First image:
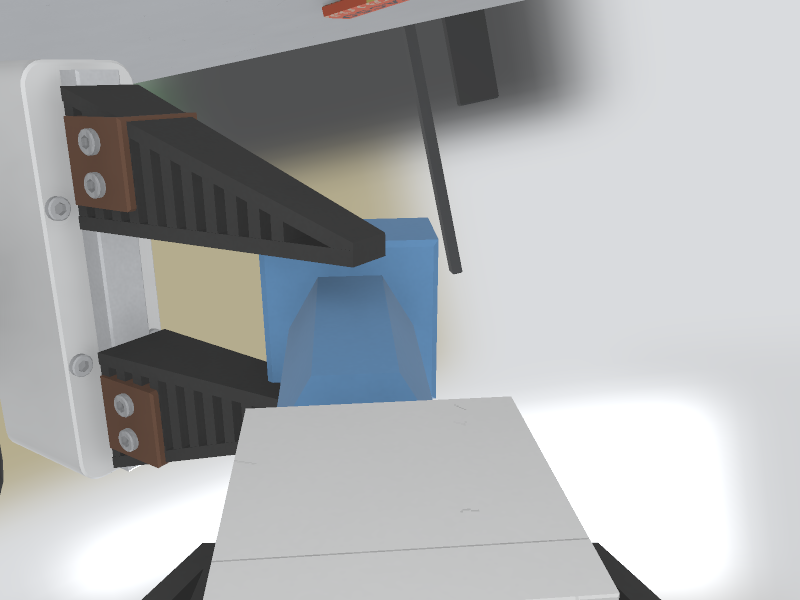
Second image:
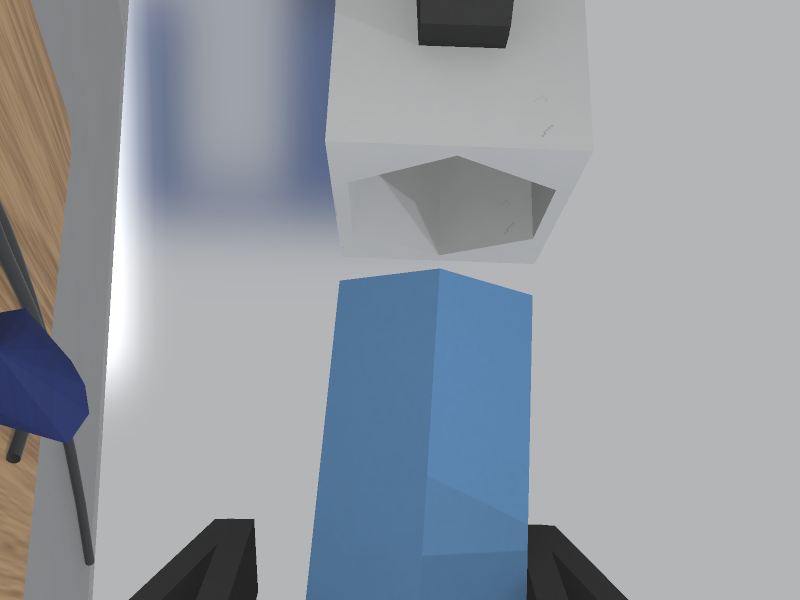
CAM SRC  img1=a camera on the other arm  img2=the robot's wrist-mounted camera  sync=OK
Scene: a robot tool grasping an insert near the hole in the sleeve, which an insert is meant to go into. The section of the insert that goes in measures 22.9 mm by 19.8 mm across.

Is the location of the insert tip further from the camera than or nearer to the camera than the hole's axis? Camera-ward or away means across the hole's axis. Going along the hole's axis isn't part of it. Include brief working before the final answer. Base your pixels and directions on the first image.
The first image: tip at (357,440), hole at (381,503)
The second image: tip at (432,304), hole at (446,212)
Let g be the gap along the axis, d the offset away from the first image's camera, and s the offset to the right in the first image
s ≈ -2.2 mm
In the first image it looks 8.5 mm out along the axis: 0.56 g - 0.83 d - 0.02 s = 8.5
In the second image it looks 10.1 mm out along the axis: 0.9 g + 0.06 d + 0.43 s = 10.1
Solving: g = 12.4 mm, d = -1.8 mm
Answer: nearer
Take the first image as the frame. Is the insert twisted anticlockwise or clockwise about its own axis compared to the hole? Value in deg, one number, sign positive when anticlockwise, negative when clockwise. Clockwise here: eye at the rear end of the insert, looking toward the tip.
0
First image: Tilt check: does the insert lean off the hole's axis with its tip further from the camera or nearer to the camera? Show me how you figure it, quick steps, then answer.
Tip at (357,440)
50 mm back along its center line: (350,306)
If it were straight, that would be at (346,315)
The difference has a component of 9.4 px nearer to the camera
At about 4.76 px/mm, that's 9.4 / 4.76 = 2.0 mm
Its rear end leans asin(2.0 / 50) = 2° that way, so its tip points further from the camera
Answer: further
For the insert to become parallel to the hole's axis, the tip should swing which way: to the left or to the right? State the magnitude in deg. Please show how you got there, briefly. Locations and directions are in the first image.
Tip at (357,440)
50 mm back along its center line: (350,306)
If it were straight, that would be at (346,315)
The difference has a component of 4.7 px to the right
At about 5.05 px/mm, that's 4.7 / 5.05 = 0.9 mm
Its rear end leans asin(0.9 / 50) = 1° that way, so its tip points to the left
Answer: right, 1°
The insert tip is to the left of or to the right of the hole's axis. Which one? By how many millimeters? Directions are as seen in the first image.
left, 2.2 mm
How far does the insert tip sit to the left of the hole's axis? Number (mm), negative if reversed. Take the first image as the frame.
2.2
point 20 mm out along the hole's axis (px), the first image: (371,423)
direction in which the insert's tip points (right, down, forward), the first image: [0.07, 0.36, -0.93]
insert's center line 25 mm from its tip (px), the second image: (417,543)
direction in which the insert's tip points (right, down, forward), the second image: [0.08, -0.95, 0.31]
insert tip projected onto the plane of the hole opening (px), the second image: (434,203)
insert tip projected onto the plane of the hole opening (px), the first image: (361,492)
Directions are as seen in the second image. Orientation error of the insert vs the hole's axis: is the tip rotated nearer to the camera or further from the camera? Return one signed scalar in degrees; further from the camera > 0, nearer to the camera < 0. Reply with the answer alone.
-1
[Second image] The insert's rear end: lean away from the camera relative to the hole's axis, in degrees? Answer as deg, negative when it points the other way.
1
